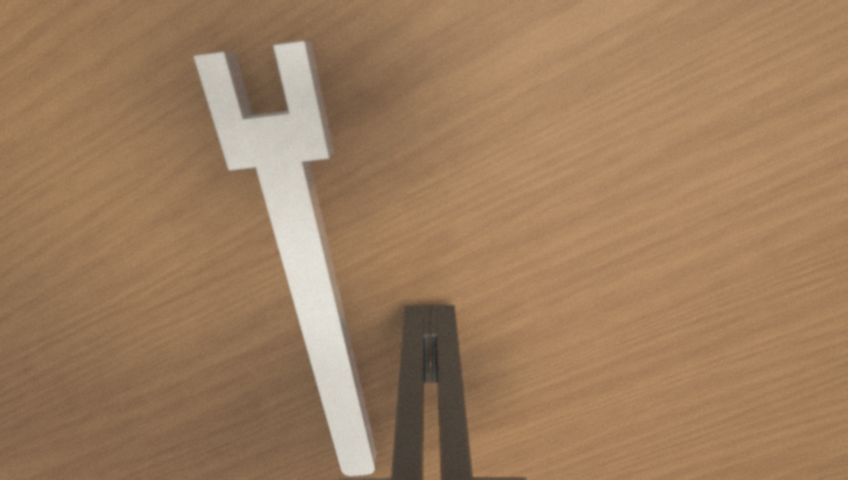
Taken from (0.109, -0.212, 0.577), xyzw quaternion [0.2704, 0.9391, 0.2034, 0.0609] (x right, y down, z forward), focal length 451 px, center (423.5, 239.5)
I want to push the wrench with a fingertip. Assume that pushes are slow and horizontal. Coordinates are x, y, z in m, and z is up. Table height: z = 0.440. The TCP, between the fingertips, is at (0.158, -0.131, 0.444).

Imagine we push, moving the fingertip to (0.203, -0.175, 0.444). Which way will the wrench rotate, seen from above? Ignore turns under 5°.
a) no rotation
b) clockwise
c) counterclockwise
b
